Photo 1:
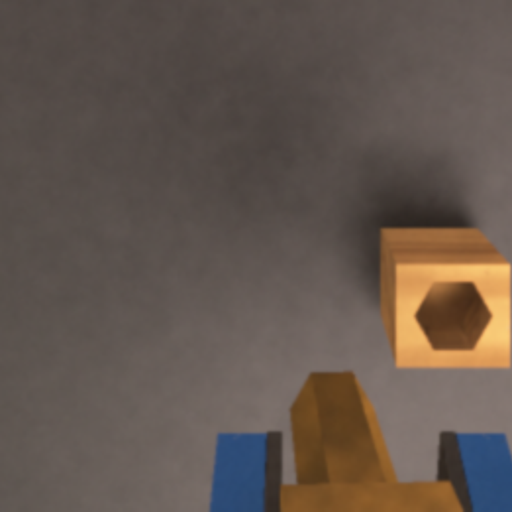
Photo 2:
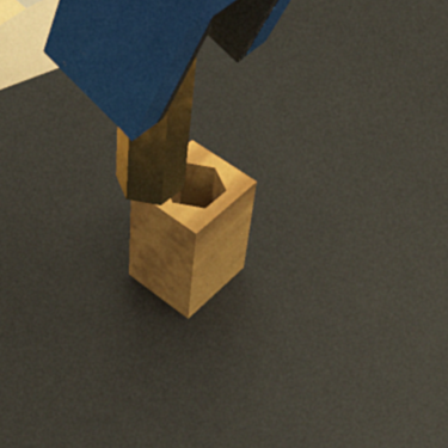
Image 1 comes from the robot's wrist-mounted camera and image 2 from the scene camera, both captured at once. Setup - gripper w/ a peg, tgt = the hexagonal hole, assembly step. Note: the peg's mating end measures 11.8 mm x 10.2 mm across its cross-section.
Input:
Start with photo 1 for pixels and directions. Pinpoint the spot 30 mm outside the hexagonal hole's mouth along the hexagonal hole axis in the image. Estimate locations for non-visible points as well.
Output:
(492, 387)
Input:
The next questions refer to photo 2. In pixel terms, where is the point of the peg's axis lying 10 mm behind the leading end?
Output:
(152, 139)
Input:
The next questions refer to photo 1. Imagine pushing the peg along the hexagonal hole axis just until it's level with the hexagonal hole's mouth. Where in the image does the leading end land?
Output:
(326, 354)
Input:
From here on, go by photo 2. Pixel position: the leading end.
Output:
(149, 183)
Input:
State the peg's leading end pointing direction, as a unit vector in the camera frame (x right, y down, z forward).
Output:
[-0.04, 0.73, 0.68]
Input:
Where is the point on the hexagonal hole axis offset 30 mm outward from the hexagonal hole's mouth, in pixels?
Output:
(204, 69)
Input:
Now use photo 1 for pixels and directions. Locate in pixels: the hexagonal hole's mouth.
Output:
(453, 316)
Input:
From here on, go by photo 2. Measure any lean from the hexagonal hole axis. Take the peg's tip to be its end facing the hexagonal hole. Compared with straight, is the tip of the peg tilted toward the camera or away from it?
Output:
The tip is tilted 2.6° toward the camera.
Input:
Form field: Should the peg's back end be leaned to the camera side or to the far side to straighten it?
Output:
The back end should be leaned 2.6° to the camera side.
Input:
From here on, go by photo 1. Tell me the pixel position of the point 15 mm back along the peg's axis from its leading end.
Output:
(341, 454)
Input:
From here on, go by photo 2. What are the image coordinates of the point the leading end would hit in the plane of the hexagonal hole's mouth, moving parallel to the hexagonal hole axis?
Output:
(146, 262)
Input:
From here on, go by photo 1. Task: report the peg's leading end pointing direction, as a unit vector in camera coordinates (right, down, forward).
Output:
[-0.04, 0.00, 1.00]
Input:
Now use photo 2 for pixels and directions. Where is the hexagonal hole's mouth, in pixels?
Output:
(194, 184)
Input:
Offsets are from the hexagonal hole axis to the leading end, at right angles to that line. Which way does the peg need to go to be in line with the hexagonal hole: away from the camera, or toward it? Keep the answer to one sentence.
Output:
It needs to go away from the camera.
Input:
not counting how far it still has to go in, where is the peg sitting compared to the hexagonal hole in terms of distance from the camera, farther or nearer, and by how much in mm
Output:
nearer, 20.1 mm
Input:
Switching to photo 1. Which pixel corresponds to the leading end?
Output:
(331, 407)
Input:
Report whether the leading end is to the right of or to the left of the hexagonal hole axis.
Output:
left
